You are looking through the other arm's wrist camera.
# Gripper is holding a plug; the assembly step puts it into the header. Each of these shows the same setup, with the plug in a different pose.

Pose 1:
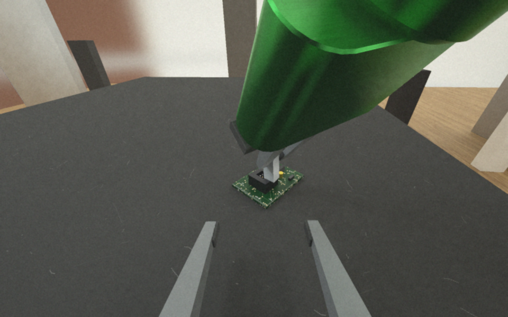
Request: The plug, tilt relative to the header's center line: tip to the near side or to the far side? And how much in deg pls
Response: 4.4 deg to the far side

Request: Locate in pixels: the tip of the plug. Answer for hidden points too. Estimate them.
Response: x=271, y=177

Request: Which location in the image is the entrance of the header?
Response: x=263, y=174

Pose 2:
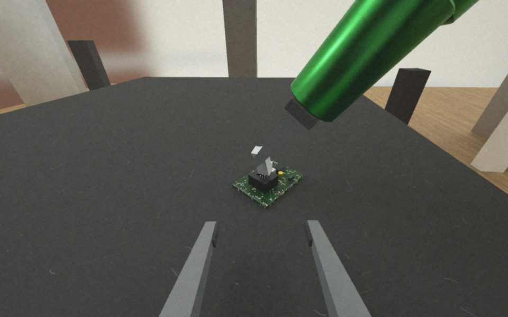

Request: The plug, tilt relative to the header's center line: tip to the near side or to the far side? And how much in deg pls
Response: 12.6 deg to the far side

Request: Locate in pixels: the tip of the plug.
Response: x=265, y=171

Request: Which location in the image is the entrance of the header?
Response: x=263, y=174

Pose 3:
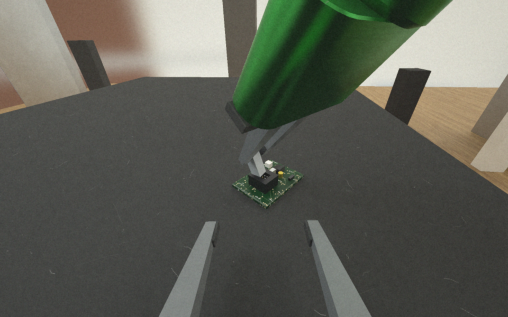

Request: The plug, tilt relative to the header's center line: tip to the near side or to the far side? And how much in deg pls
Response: 4.4 deg to the far side

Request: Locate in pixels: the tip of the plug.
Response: x=258, y=172

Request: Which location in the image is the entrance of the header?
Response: x=263, y=174
